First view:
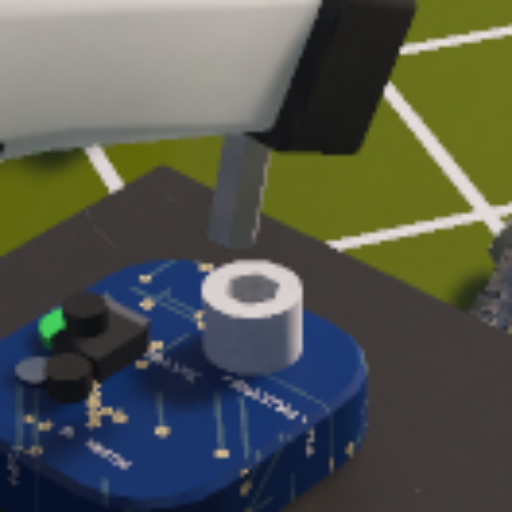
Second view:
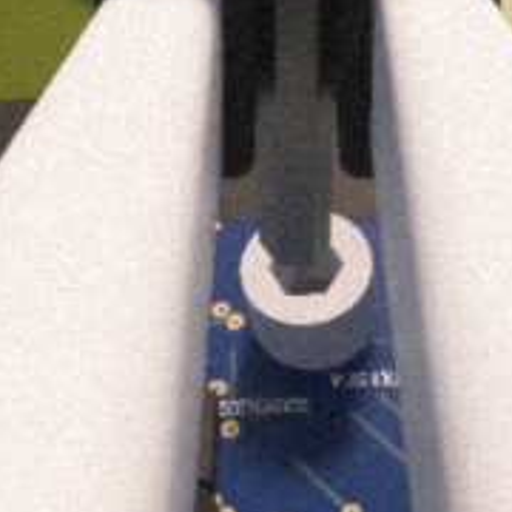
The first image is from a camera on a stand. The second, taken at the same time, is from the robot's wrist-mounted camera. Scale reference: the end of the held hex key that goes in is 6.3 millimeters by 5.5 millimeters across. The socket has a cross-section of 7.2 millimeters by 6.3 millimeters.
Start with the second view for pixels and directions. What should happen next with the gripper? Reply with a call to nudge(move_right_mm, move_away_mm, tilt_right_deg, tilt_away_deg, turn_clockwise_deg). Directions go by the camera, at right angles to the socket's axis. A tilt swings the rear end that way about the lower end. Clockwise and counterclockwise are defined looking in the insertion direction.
nudge(0.6, 3.3, -8, -7, 2)
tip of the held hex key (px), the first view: x=231, y=237
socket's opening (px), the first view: x=252, y=288
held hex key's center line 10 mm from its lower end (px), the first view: x=243, y=165
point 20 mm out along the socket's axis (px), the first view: x=248, y=147
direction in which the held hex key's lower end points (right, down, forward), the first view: [-0.22, 0.74, 0.64]
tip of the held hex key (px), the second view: x=294, y=244
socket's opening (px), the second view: x=306, y=265
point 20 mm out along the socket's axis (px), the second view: x=281, y=140
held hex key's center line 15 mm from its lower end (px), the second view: x=295, y=126
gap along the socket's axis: 9.0 mm
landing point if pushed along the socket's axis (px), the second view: x=305, y=297
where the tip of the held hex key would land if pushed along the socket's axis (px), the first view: x=233, y=300
